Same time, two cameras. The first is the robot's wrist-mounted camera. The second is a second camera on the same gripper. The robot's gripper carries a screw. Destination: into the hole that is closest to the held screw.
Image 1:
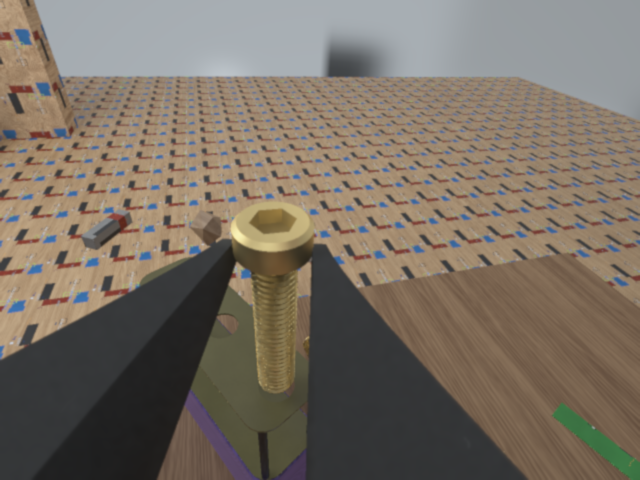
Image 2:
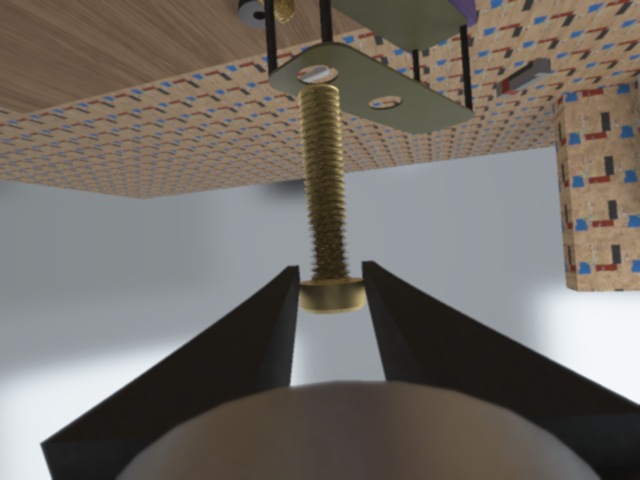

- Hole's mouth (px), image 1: (276, 384)
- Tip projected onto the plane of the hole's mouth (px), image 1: (276, 384)
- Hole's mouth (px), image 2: (317, 76)
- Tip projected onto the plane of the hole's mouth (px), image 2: (317, 76)
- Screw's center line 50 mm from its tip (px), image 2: (325, 195)
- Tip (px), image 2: (318, 91)
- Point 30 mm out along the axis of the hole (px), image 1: (276, 352)
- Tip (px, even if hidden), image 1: (276, 377)
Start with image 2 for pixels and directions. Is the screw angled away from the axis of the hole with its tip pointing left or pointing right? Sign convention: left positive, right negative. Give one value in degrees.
0.2
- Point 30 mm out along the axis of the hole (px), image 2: (321, 138)
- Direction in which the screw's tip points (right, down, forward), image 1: [-0.06, 0.79, 0.61]
